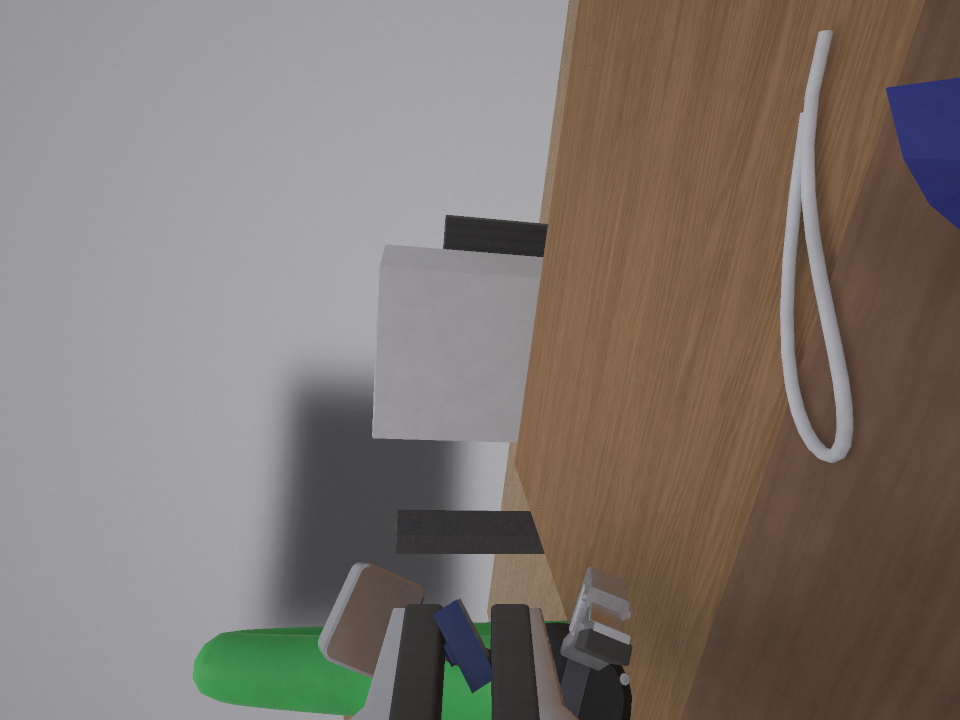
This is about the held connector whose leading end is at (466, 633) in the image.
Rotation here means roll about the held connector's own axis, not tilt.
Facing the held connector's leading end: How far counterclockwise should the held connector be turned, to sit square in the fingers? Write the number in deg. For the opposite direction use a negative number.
30
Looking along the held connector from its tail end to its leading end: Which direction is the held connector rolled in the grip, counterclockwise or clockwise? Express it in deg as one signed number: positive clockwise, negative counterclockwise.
-30
